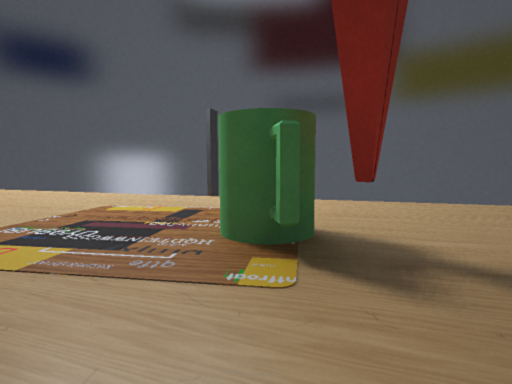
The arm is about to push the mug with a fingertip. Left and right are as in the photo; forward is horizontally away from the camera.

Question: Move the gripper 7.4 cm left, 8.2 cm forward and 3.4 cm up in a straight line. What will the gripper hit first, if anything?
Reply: The mug
